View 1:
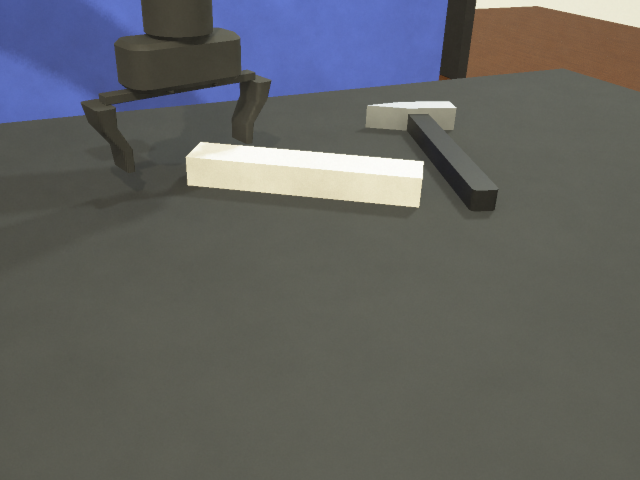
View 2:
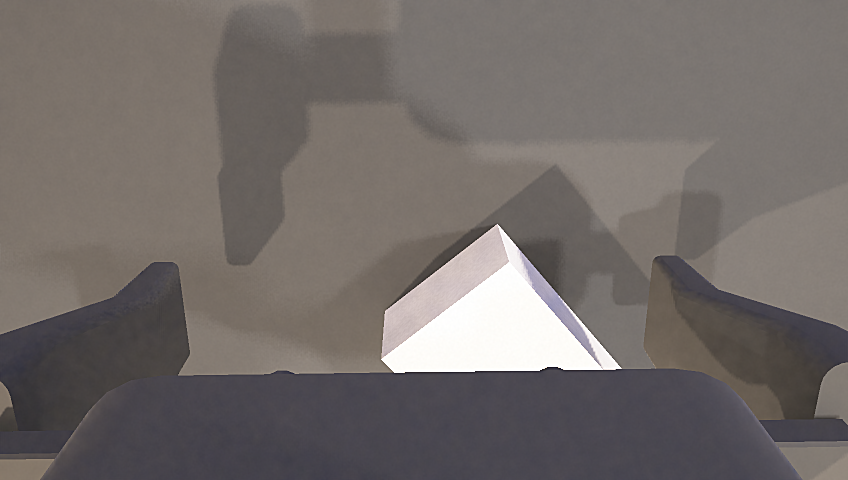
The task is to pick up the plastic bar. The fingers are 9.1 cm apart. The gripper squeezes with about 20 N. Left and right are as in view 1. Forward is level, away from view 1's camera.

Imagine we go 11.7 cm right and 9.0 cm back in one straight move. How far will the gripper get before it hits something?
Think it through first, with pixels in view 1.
Path of the gripper's tip: (187, 152) to (353, 210)
Height above the table: 2.0 cm to 2.0 cm
After 1.9 cm, a finger hits the plastic bar at (266, 150).
Answer: About 1.9 cm
